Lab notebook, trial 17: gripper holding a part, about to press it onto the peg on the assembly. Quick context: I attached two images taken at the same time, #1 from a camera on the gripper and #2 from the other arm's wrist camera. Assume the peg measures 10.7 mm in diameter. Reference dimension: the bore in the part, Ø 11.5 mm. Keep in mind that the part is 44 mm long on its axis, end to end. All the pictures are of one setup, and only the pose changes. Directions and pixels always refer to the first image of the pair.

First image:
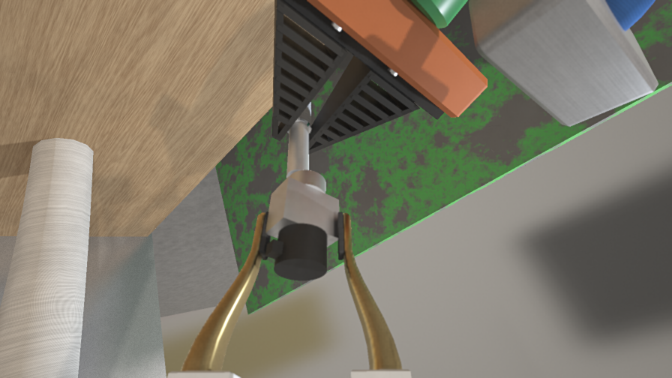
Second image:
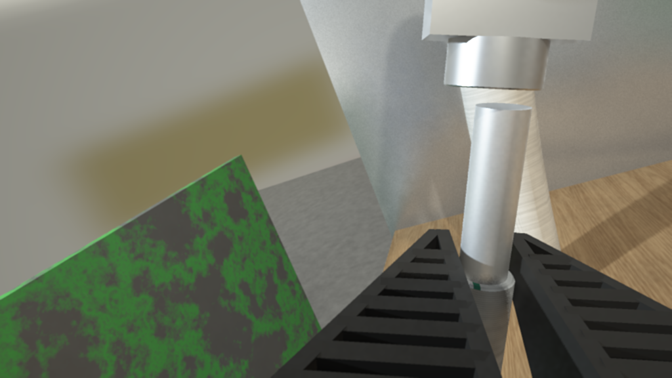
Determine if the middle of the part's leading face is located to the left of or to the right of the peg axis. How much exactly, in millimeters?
4.2 mm right
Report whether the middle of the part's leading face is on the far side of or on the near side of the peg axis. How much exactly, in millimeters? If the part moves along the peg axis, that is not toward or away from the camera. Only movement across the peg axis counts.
0.5 mm to the near side
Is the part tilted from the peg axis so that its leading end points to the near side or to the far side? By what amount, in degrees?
2° to the near side
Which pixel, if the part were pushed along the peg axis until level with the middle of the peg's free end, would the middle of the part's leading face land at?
(306, 176)
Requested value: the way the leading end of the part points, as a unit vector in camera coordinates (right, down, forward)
[-0.01, -0.77, 0.63]

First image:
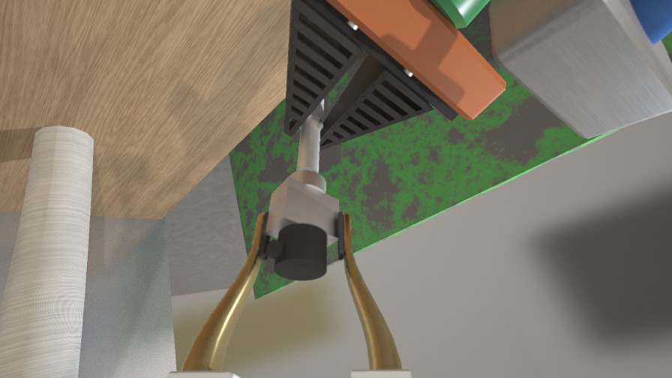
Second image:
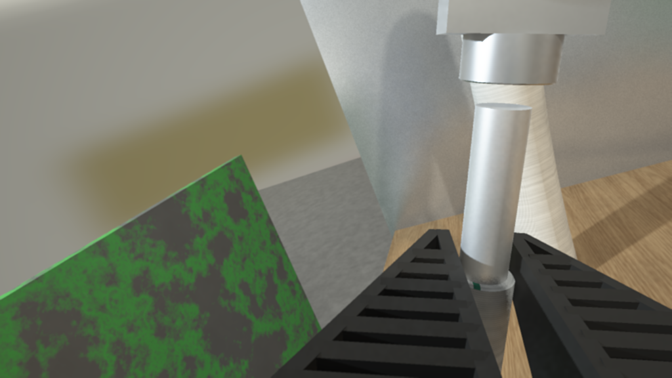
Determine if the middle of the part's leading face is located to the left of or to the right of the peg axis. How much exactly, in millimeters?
0.0 mm
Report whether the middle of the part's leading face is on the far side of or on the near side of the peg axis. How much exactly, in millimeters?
0.0 mm
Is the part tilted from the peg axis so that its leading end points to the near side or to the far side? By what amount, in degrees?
0°
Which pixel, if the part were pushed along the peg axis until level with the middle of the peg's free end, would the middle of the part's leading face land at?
(307, 174)
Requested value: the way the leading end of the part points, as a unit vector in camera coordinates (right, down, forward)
[-0.01, -0.77, 0.63]

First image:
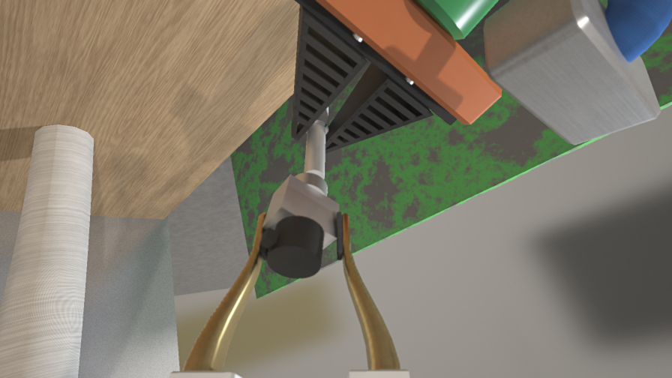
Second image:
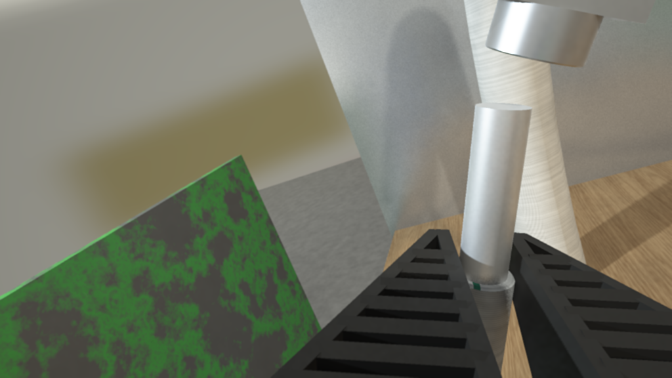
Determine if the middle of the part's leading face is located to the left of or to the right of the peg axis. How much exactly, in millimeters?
2.3 mm left
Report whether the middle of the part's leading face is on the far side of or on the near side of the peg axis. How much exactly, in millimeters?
3.5 mm to the near side
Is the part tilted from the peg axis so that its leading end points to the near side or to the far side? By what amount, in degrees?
10° to the far side
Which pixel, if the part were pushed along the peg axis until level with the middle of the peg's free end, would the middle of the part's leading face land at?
(309, 172)
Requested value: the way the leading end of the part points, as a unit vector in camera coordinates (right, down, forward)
[0.06, -0.64, 0.76]

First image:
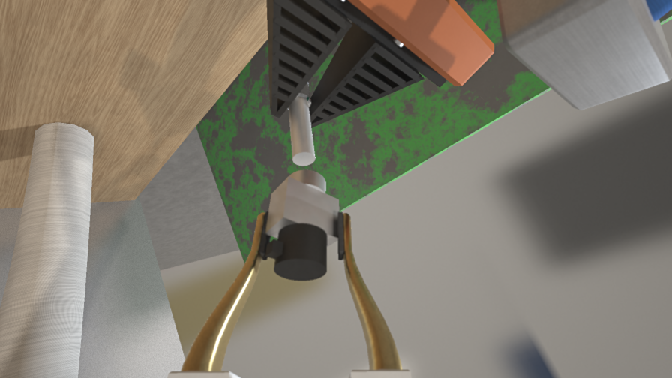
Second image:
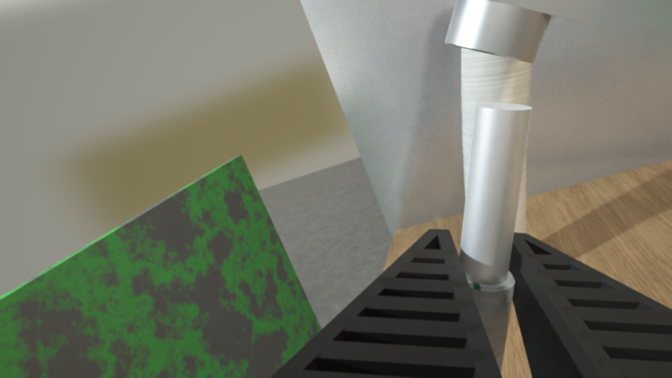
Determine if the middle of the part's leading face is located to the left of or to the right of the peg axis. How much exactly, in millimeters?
0.1 mm right
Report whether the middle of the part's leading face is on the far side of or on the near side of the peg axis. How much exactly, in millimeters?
5.0 mm to the far side
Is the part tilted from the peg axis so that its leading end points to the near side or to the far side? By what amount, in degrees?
8° to the far side
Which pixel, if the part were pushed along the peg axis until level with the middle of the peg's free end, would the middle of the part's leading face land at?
(304, 165)
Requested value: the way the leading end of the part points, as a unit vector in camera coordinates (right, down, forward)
[-0.01, -0.77, 0.63]

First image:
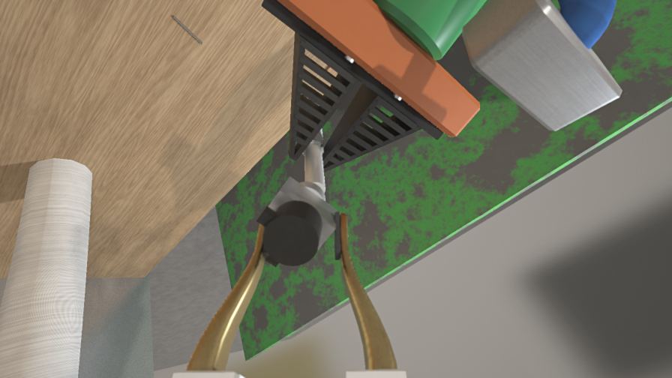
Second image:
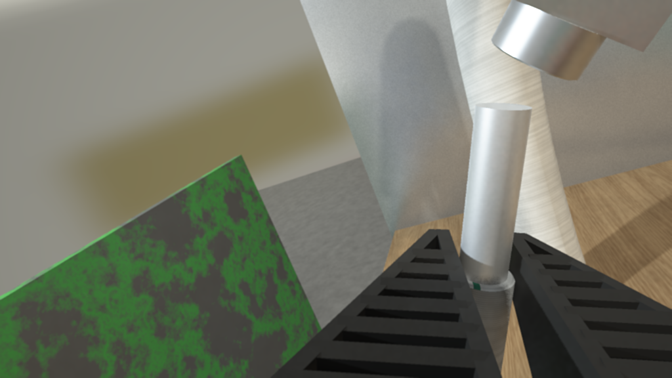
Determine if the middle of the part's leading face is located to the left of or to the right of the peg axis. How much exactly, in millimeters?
4.3 mm left
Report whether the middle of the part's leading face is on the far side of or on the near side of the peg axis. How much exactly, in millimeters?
2.3 mm to the near side
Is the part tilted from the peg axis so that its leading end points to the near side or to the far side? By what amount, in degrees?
23° to the far side
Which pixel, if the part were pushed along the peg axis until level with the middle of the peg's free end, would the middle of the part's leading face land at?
(306, 187)
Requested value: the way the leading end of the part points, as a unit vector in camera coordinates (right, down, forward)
[0.04, -0.31, 0.95]

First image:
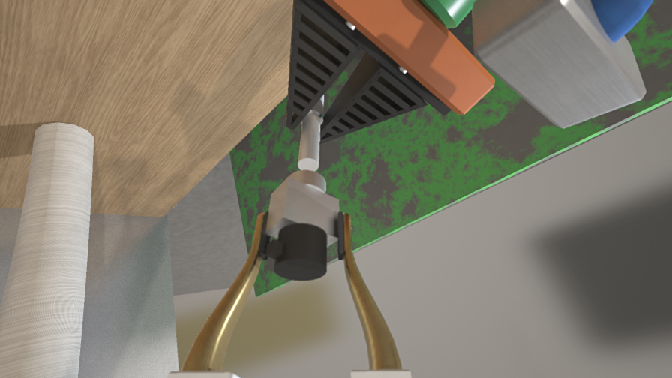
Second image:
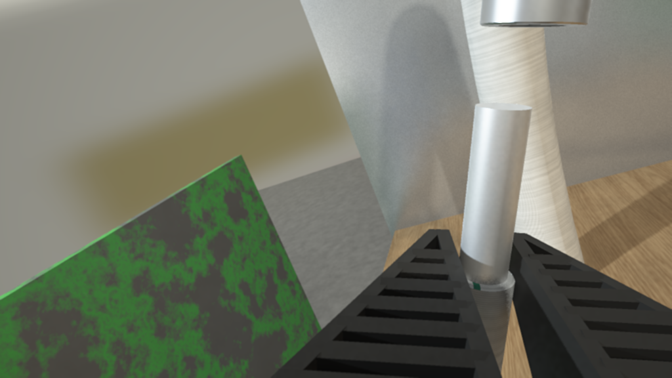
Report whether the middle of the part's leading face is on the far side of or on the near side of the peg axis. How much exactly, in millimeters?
4.1 mm to the near side
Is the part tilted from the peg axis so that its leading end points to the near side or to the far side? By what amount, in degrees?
0°
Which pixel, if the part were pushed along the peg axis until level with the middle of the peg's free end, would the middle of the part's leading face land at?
(308, 160)
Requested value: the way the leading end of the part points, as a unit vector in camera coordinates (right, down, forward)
[-0.01, -0.77, 0.63]
